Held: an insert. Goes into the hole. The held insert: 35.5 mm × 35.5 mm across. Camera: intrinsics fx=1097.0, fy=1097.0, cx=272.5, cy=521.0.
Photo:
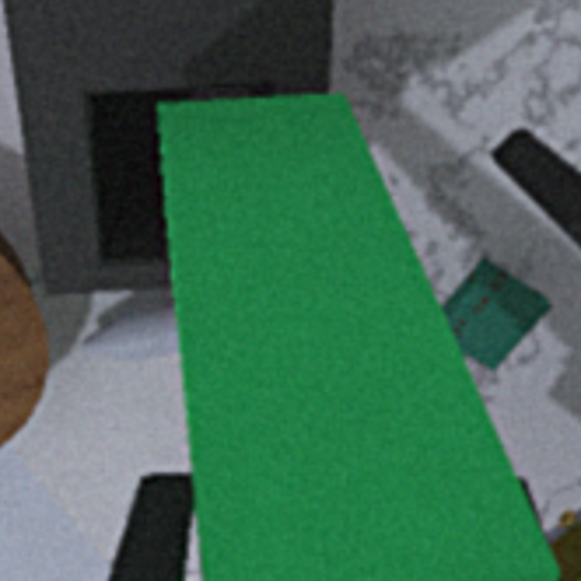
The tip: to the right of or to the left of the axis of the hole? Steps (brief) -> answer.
Tip at (254, 187), hole at (184, 179)
Gap along the axis ≈ 9.6 mm
Pushed straight in, it lands at (248, 167)
Its miss has a component of 64.8 px to the right
Scale that way ≈ 4.85 px/mm
Offset = 64.8 / 4.85 = 13.4 mm
Answer: Right
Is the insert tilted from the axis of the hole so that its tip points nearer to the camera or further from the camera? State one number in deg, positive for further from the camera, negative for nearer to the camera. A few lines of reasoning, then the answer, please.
Tip at (254, 187)
50 mm back along its center line: (284, 316)
If it were straight, that would be at (292, 318)
The difference has a component of 3.1 px nearer to the camera
At about 5.17 px/mm, that's 3.1 / 5.17 = 0.6 mm
Its tail end leans asin(0.6 / 50) = 1° that way, so its tip points further from the camera
Answer: 1
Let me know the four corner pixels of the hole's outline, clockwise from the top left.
(87, 95), (272, 87), (270, 254), (104, 263)
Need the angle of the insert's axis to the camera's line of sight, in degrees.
25
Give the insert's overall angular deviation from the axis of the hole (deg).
1
